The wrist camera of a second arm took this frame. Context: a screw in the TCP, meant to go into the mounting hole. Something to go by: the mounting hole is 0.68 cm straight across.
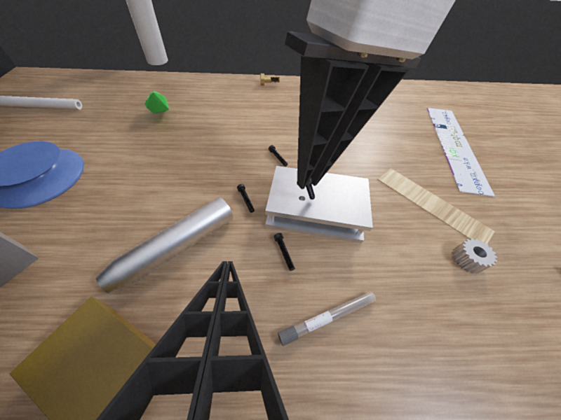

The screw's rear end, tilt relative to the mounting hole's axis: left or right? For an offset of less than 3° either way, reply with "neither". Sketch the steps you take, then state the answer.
Leading end at [312, 197]
20 mm back along its center line: [309, 187]
If it were straight, that would be at [315, 183]
The difference has a component of 5.4 px left
At about 1.11 px/mm, that's 5.4 / 1.11 = 4.9 mm
Its rear end leans asin(4.9 / 20) = 14° that way, so its leading end points right
Answer: Left
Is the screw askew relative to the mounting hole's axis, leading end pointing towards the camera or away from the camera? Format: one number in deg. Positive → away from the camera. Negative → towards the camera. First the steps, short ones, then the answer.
Leading end at [312, 197]
20 mm back along its center line: [309, 187]
If it were straight, that would be at [315, 183]
The difference has a component of 4.6 px towards the camera
At about 0.81 px/mm, that's 4.6 / 0.81 = 5.7 mm
Its rear end leans asin(5.7 / 20) = 17° that way, so its leading end points away from the camera
Answer: +17
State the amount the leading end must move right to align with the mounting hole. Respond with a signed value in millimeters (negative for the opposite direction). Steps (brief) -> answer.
Leading end at [312, 197], mounting hole at [302, 198]
Gap along the axis ≈ 3.5 mm
Pushed straight in, it lands at [311, 199]
Its miss has a component of 9.7 px right
Scale that way ≈ 1.02 px/mm
Offset = 9.7 / 1.02 = 9.5 mm
Answer: -9.5
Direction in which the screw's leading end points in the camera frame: [0.27, 0.39, 0.88]
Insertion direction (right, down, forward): [-0.04, 0.60, 0.80]
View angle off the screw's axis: 27°
